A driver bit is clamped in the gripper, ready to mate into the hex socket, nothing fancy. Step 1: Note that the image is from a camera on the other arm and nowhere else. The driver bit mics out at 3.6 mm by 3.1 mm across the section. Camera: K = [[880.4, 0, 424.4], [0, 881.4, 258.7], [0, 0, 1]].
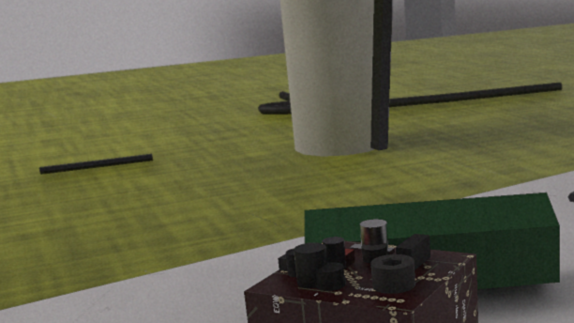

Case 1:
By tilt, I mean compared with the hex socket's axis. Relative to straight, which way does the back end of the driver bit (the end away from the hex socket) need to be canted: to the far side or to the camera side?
Far side

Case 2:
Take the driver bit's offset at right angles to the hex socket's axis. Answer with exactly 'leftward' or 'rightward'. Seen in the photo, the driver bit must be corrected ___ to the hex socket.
rightward

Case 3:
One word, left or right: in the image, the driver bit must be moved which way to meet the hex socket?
right

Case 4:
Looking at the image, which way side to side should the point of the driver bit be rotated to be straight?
Right

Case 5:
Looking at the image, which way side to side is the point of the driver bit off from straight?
Left

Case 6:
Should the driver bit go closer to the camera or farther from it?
Farther

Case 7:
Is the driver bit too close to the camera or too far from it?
Too close

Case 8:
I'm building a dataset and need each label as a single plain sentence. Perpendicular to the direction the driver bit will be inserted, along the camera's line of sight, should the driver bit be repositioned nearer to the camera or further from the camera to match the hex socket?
It should be repositioned further from the camera.
